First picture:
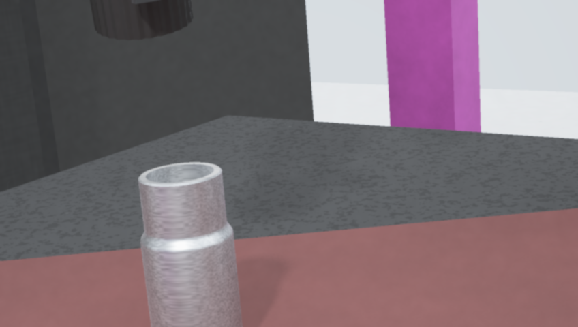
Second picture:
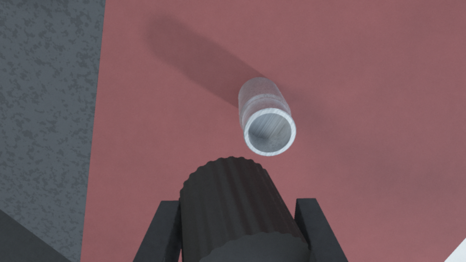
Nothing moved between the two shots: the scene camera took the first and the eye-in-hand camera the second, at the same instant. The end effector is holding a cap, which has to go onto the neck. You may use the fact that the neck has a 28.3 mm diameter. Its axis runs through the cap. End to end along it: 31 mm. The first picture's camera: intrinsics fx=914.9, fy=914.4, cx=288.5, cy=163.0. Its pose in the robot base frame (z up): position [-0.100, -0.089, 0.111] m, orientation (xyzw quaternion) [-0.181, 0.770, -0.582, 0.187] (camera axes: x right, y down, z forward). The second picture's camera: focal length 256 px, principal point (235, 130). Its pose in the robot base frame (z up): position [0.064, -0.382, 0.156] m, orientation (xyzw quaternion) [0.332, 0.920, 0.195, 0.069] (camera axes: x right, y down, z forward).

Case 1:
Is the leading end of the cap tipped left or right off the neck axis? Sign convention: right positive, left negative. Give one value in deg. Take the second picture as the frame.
-12
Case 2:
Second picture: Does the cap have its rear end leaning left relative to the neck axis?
no
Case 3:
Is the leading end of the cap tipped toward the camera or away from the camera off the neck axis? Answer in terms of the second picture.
toward
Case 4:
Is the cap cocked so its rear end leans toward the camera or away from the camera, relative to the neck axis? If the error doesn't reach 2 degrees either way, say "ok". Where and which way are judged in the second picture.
away
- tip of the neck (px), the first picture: (180, 173)
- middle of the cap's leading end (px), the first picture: (144, 22)
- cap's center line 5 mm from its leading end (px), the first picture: (142, 8)
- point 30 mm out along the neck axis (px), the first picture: (170, 85)
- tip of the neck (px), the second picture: (269, 133)
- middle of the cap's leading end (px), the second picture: (226, 195)
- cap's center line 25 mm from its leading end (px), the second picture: (245, 257)
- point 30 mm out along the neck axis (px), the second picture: (278, 162)
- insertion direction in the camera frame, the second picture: [0.00, -0.40, 0.91]
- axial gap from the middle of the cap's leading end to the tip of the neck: 49.5 mm
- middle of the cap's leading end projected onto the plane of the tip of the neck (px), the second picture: (229, 136)
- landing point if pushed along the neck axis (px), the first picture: (160, 160)
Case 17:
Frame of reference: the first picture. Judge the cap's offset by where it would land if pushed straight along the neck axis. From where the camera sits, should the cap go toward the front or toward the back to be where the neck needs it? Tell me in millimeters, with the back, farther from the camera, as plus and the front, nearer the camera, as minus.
-20.6 mm
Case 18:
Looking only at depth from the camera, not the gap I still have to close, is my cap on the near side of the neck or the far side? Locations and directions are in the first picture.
It's on the far side.
